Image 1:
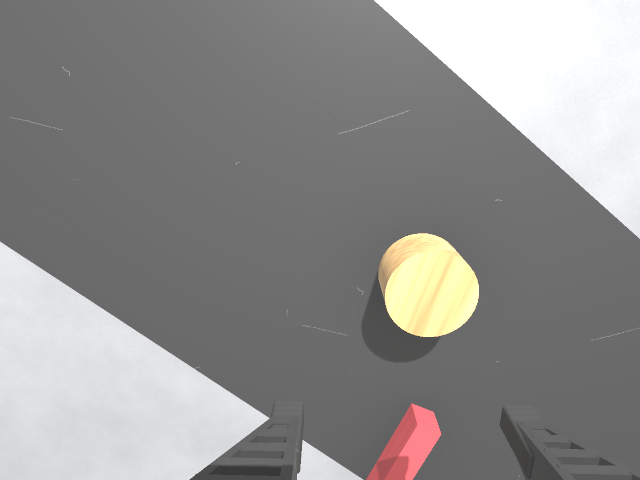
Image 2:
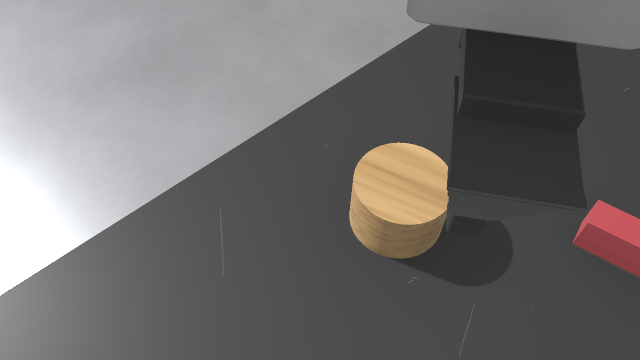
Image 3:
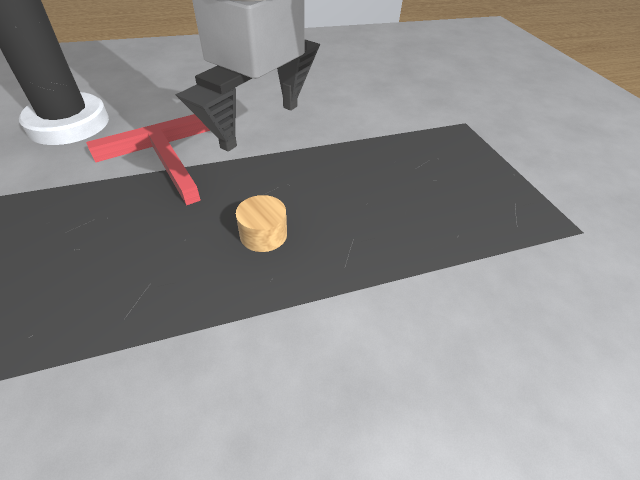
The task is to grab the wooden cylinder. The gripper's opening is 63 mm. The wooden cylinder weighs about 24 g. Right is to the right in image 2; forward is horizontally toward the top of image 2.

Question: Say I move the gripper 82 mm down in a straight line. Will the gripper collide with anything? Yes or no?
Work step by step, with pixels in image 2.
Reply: Path of the gripper's tip: (466, 119) to (421, 252)
Height above the table: 95 mm to 13 mm
After 67 mm, a finger hits the wooden cylinder at (424, 168).
Answer: Yes
